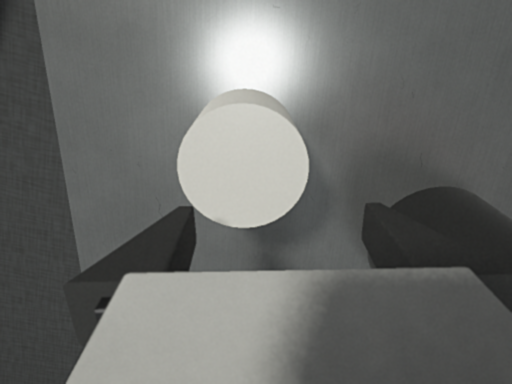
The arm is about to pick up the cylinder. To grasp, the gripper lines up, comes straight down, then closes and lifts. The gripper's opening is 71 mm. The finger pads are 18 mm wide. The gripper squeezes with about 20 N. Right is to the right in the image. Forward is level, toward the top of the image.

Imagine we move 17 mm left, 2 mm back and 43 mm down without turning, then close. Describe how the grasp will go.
It's held firmly, and lifts cleanly.
